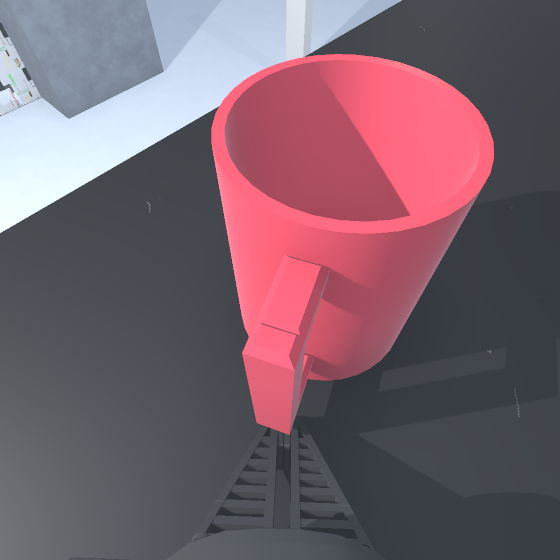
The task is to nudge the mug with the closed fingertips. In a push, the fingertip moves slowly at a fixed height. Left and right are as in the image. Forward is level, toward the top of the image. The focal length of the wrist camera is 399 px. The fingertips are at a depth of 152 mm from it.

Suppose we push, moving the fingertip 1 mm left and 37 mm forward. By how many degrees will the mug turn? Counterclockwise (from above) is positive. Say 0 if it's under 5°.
-13

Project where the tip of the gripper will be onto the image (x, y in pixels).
[280, 338]

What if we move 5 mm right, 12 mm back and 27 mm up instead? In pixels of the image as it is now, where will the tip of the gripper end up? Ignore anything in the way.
[300, 448]

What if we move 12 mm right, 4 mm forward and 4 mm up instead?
[316, 415]
